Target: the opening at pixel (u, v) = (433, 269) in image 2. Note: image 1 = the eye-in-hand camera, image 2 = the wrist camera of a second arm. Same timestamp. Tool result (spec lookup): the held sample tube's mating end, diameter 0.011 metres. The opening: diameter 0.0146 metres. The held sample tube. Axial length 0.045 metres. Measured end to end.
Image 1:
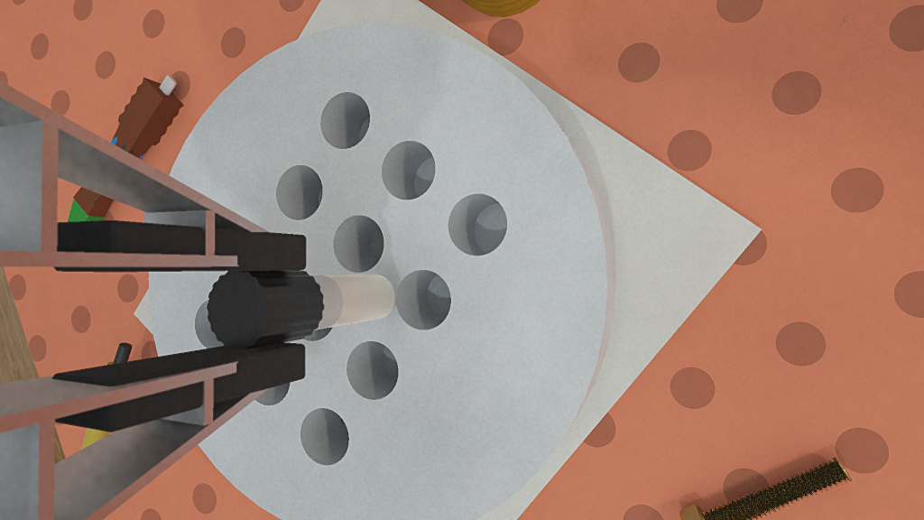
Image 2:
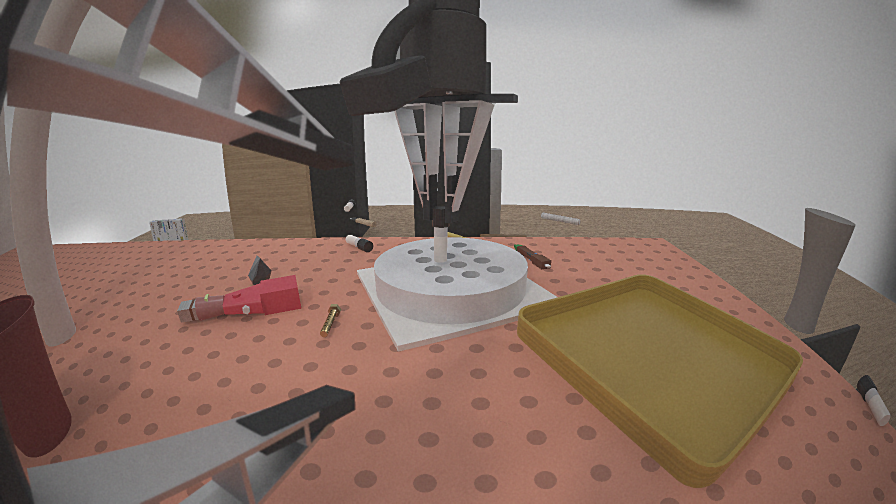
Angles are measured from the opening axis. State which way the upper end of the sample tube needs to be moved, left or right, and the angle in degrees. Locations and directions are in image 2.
Left, 2 degrees

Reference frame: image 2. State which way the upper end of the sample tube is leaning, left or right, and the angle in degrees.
Right, 2 degrees

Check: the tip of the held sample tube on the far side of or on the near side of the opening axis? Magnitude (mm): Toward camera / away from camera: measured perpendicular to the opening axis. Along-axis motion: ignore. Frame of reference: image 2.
8.7 mm to the far side

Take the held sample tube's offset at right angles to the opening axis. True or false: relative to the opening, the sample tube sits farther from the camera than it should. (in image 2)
True

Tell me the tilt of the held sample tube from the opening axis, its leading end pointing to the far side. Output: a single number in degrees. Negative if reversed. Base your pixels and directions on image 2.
-3

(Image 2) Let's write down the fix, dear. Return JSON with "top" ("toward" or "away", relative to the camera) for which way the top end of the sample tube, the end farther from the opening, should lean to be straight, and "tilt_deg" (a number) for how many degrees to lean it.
{"top": "toward", "tilt_deg": 3}
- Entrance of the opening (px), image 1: (422, 299)
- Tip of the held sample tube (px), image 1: (377, 296)
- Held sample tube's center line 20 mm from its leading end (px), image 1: (326, 301)
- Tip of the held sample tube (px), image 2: (440, 260)
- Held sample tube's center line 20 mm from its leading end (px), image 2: (440, 237)
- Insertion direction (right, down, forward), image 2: [0.01, 0.94, 0.34]
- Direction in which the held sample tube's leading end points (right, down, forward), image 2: [-0.02, 0.96, 0.29]
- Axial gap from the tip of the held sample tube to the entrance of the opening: 3.7 mm
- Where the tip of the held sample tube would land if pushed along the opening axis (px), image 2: (440, 264)
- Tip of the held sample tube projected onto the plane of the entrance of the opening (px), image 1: (384, 296)

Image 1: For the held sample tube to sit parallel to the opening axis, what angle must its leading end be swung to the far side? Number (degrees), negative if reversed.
4

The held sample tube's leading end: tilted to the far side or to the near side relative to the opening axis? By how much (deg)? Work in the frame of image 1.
4° to the near side

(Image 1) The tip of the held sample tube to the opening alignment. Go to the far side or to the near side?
Near side

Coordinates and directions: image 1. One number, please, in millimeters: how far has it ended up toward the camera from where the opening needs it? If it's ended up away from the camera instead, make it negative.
-10.3 mm
